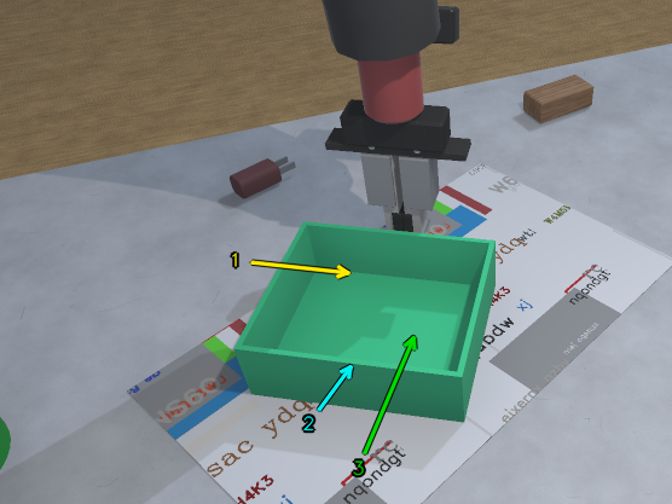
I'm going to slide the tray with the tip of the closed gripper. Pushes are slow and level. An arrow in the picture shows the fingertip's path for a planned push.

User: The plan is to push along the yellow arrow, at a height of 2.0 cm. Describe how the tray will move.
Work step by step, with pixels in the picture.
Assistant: The push goes from [252, 262] to [347, 272].
In the picture, it goes mostly right.
The center of mass is at [379, 321].
The push's line passes above the center of mass.
Pushing right, above the center of mass, turns it clockwise.
Answer: It slides, and turns clockwise by about 15° (seen from above).
